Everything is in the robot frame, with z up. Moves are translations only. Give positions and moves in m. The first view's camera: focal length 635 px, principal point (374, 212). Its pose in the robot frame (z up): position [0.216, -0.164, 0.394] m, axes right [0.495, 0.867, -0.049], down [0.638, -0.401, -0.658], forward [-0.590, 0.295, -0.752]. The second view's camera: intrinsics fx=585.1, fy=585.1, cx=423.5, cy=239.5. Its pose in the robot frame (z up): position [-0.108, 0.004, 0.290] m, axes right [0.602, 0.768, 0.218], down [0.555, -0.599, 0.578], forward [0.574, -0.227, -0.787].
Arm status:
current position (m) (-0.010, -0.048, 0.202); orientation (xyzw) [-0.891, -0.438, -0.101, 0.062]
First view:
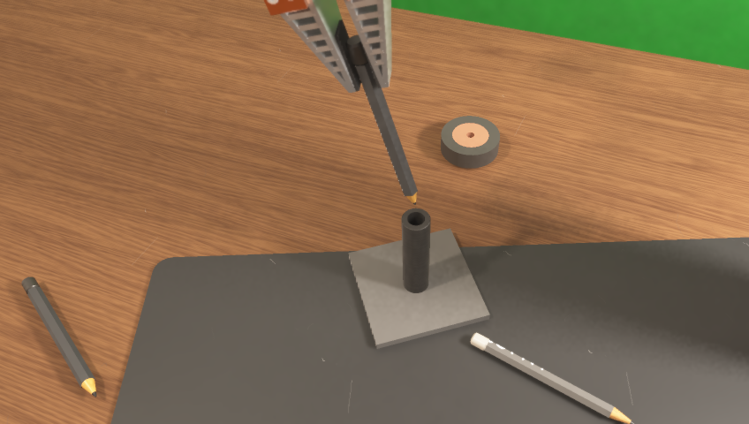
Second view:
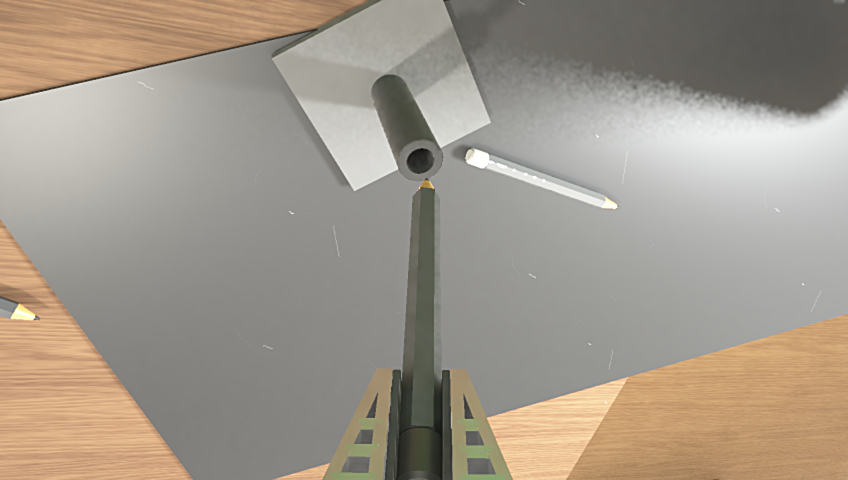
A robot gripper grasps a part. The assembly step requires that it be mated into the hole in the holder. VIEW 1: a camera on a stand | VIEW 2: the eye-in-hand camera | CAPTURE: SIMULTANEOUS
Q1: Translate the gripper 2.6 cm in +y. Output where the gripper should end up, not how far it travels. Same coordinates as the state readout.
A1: (-0.010, -0.022, 0.202)
